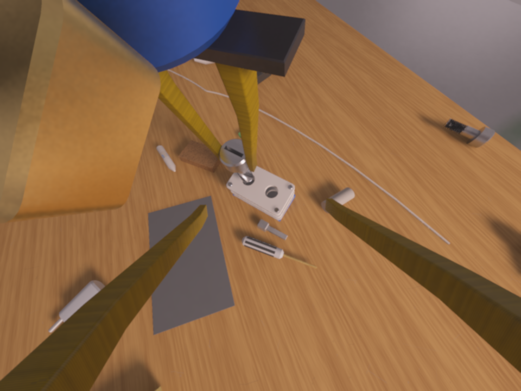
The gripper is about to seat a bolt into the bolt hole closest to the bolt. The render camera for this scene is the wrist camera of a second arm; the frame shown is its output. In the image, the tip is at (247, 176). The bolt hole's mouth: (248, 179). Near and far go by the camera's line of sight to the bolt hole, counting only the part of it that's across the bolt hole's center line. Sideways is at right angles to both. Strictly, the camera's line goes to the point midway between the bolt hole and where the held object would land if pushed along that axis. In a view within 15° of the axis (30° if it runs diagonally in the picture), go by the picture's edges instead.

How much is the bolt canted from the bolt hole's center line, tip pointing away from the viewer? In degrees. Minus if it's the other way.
0
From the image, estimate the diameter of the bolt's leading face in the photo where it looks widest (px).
12 px
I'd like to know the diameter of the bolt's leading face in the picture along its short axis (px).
10 px
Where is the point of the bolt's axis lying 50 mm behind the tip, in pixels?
(236, 157)
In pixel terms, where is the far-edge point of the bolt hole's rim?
(245, 174)
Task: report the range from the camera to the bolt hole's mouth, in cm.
24.5 cm
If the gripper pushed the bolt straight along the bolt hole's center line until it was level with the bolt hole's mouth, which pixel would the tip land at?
(248, 179)
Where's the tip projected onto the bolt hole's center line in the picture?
(247, 177)
